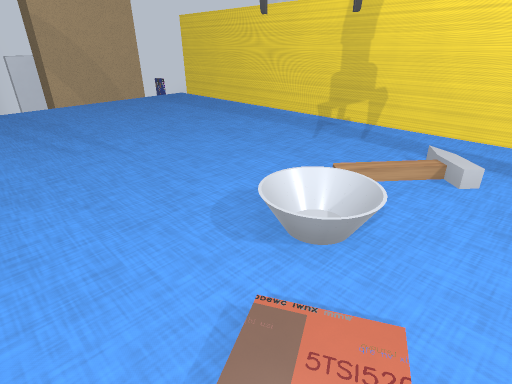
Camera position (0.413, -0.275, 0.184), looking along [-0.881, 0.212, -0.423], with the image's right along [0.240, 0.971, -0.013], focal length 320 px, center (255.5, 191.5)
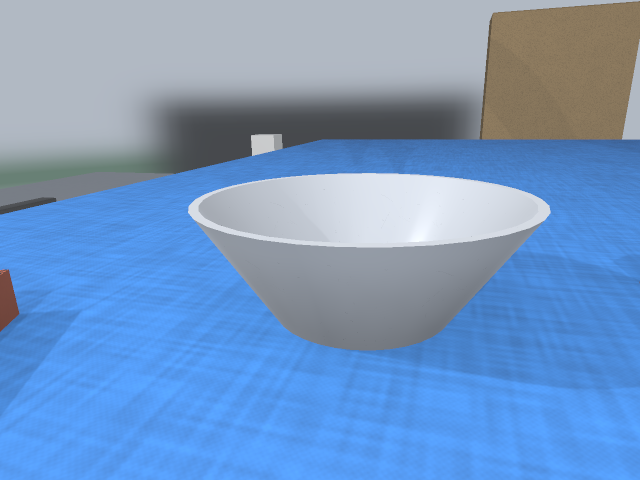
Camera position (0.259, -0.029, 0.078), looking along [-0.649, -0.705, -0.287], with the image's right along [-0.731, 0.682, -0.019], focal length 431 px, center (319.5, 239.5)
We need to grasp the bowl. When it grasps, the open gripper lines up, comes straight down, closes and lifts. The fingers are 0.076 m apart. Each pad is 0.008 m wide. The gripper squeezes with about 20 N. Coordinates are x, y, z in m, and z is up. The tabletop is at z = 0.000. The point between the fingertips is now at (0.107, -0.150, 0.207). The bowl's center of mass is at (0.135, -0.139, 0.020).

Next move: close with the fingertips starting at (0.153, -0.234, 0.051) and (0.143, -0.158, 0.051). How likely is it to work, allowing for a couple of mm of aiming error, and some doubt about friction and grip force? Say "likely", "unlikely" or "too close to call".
unlikely

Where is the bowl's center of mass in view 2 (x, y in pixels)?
(361, 259)
